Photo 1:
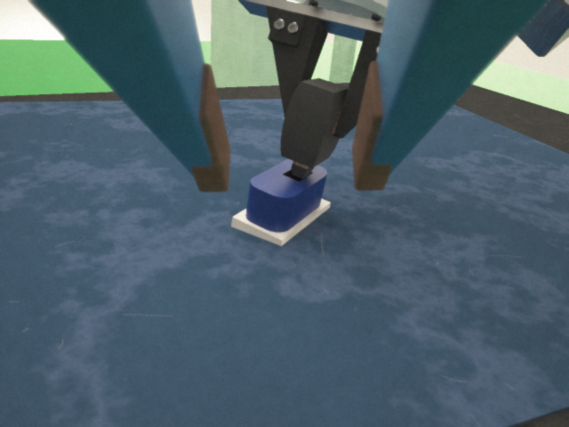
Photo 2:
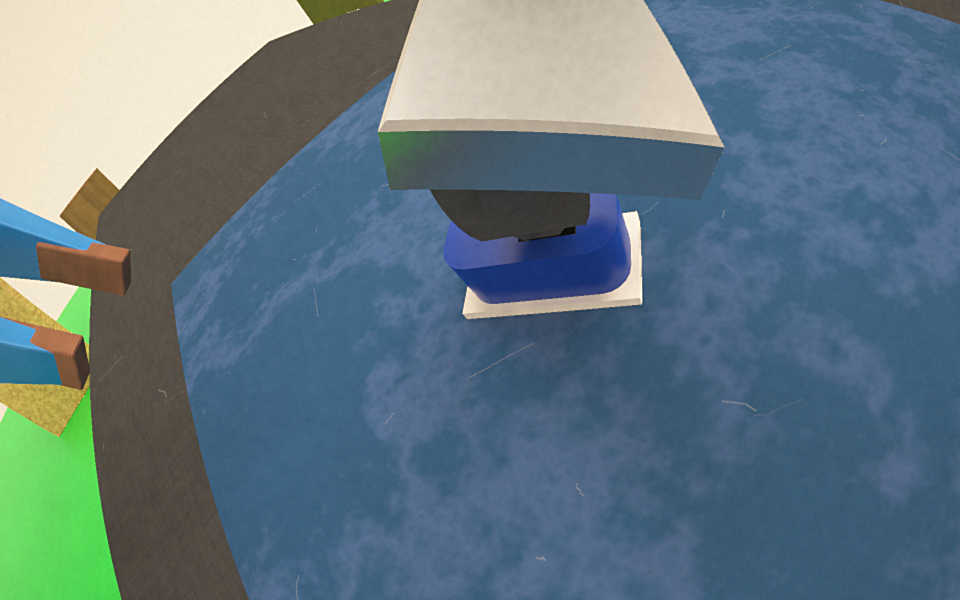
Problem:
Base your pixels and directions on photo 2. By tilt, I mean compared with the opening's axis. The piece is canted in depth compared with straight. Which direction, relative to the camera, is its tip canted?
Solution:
Away from the camera
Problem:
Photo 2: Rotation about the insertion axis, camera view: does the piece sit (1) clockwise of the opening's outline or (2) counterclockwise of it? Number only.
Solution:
2
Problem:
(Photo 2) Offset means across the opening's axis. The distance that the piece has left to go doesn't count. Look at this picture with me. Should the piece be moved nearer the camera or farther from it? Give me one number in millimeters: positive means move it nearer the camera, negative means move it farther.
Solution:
-2 mm
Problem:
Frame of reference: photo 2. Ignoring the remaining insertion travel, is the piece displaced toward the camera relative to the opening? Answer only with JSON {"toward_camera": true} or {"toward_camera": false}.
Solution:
{"toward_camera": true}
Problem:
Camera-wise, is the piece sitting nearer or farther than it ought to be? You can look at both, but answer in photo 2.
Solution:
nearer
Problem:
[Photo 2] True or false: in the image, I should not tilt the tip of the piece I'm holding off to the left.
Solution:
True
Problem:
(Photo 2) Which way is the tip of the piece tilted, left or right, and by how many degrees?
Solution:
Left, 5 degrees
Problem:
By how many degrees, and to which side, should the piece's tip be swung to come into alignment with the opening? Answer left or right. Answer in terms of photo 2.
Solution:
5 degrees, right
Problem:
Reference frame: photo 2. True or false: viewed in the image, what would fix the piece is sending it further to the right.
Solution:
True
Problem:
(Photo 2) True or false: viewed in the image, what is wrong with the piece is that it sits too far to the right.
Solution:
False
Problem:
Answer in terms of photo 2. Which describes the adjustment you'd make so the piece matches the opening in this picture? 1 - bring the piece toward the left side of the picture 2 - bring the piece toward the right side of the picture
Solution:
2
